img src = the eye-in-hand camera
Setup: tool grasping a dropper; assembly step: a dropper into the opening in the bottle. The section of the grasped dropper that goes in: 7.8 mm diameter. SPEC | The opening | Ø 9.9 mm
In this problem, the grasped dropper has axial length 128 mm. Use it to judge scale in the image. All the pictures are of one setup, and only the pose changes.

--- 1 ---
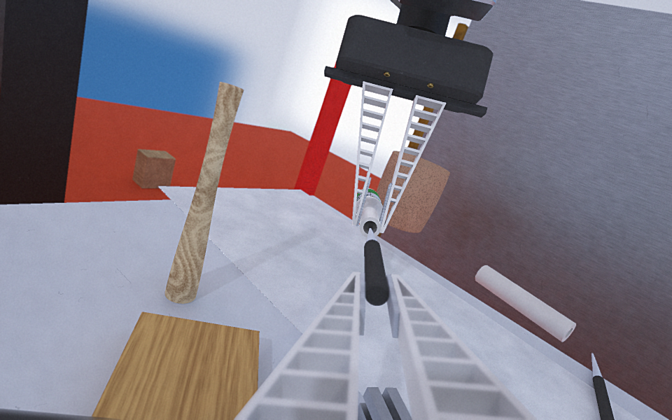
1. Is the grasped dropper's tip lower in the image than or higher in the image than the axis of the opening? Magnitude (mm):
0 mm
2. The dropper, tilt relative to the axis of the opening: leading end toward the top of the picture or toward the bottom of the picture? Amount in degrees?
0.0 deg
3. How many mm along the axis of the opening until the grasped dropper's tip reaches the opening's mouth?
Can't tell exactly from nearly end-on: about 0 to 11 mm. A look from the side would help.

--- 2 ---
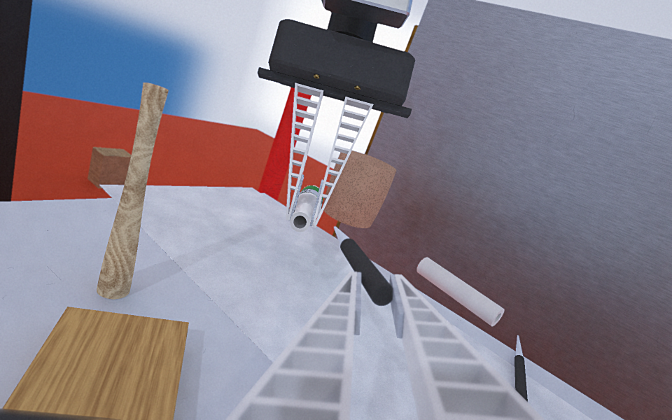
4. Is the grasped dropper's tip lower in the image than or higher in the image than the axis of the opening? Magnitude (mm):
0 mm
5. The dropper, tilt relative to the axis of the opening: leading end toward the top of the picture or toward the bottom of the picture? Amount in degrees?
0.4 deg up
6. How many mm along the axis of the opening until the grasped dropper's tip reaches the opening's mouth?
Can't tell exactly from nearly end-on: about 0 to 28 mm. A look from the side would help.

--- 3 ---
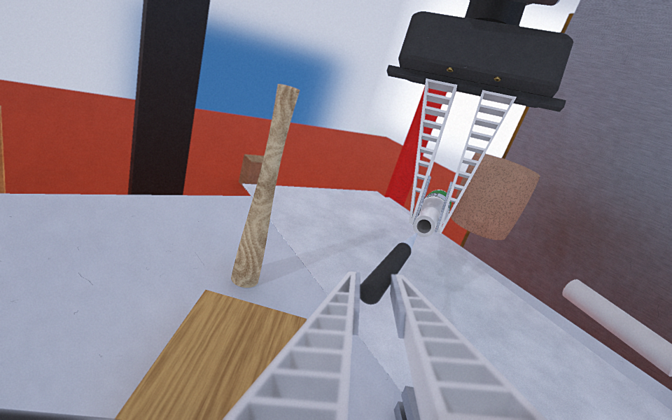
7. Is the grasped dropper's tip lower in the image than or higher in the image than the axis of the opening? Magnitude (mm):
4 mm lower
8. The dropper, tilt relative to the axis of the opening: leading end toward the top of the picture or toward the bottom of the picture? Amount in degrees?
0.2 deg down
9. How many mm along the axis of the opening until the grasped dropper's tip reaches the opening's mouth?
Can't tell exactly from nearly end-on: about 0 to 13 mm. A look from the side would help.

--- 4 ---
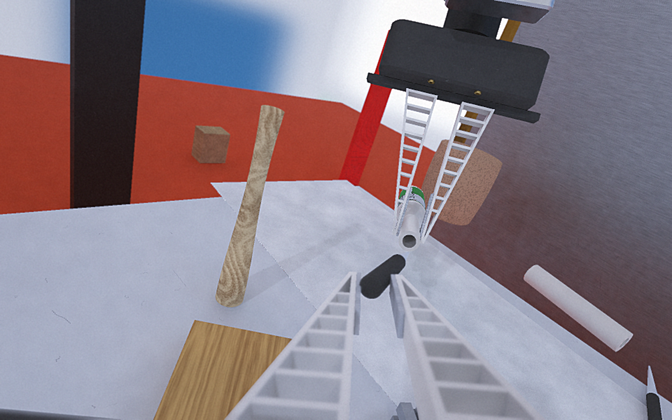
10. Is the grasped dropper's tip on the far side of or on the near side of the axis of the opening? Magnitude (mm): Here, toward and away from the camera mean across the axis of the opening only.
5 mm to the far side
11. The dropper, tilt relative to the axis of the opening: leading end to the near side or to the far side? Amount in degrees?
12.4 deg to the far side
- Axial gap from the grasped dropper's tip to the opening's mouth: 11 mm

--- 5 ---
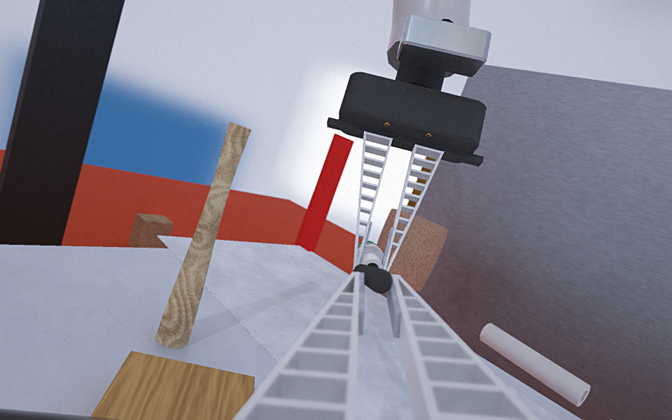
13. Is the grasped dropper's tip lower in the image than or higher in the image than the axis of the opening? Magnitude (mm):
1 mm higher
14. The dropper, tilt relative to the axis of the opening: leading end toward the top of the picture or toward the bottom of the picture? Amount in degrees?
4.3 deg down
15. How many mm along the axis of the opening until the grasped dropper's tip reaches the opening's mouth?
Can't tell exactly from nearly end-on: about 0 to 5 mm. A look from the side would help.

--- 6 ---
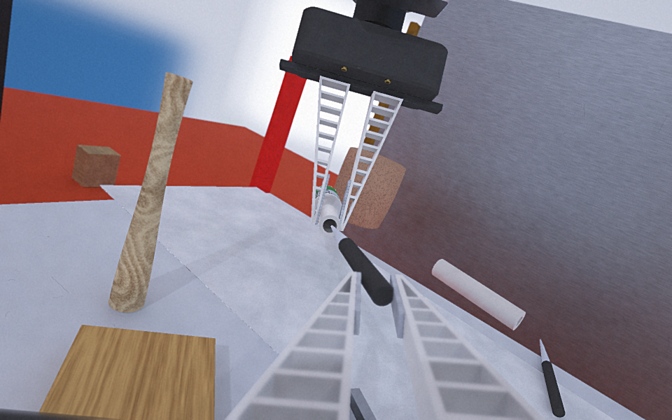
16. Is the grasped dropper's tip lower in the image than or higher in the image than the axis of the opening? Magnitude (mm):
0 mm
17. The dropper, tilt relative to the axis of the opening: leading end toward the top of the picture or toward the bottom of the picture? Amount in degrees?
0.6 deg up
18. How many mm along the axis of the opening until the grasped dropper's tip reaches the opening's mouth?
Can't tell exactly from nearly end-on: about 0 to 6 mm. A look from the side would help.

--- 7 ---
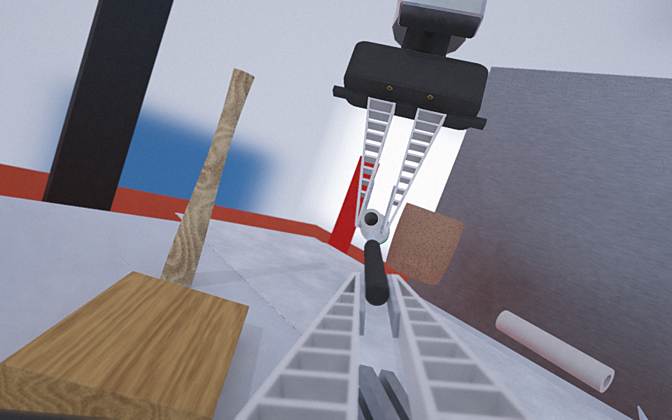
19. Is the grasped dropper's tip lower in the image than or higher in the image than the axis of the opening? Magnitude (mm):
8 mm lower
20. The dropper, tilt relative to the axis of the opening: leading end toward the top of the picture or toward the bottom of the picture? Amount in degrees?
14.8 deg up
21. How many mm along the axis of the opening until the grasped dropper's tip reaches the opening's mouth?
Can't tell exactly from nearly end-on: about 0 to 8 mm. A look from the side would help.

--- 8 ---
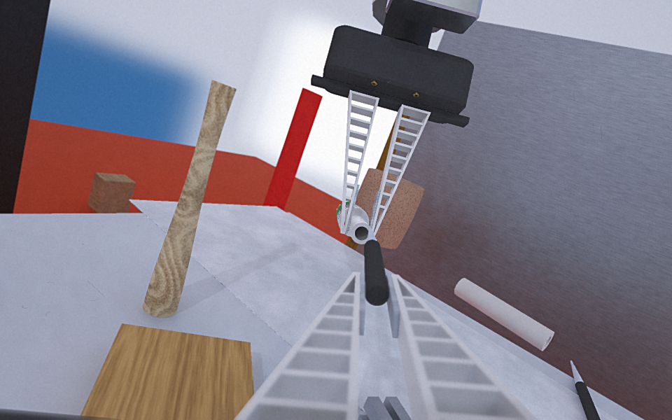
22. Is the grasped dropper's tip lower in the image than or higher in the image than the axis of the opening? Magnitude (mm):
3 mm higher
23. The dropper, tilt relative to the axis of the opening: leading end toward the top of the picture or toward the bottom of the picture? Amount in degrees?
3.9 deg up
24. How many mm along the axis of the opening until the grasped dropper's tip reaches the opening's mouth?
Can't tell exactly from nearly end-on: about 0 to 6 mm. A look from the side would help.
